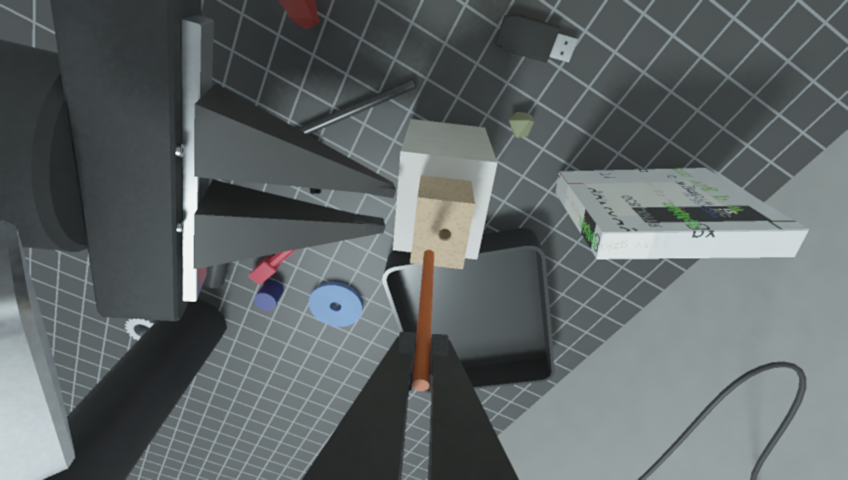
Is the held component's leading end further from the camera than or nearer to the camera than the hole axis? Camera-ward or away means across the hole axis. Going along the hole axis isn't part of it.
further
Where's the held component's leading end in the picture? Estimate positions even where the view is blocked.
(429, 254)
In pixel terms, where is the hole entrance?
(444, 234)
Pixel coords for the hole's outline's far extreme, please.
(444, 240)
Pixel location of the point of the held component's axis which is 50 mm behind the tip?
(423, 334)
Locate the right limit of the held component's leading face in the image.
(434, 254)
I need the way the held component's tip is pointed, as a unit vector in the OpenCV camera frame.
[0.05, -0.50, 0.86]
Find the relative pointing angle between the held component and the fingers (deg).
0°
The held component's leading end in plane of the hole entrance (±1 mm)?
no
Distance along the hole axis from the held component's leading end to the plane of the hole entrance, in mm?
9.9 mm
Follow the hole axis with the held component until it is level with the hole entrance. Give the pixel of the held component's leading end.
(429, 242)
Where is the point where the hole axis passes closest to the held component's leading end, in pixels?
(445, 245)
